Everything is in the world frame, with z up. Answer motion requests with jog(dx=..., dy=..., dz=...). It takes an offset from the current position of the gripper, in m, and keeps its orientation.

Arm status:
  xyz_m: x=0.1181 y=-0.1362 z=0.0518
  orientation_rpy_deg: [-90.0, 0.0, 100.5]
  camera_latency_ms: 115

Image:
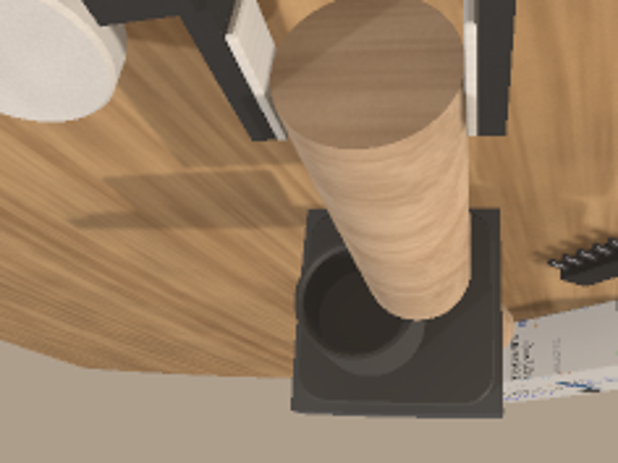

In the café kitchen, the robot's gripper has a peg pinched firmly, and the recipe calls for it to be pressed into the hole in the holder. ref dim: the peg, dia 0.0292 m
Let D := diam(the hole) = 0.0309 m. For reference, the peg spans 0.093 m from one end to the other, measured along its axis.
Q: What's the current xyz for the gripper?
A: x=0.1181 y=-0.1362 z=0.0518
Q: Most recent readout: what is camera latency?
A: 115 ms
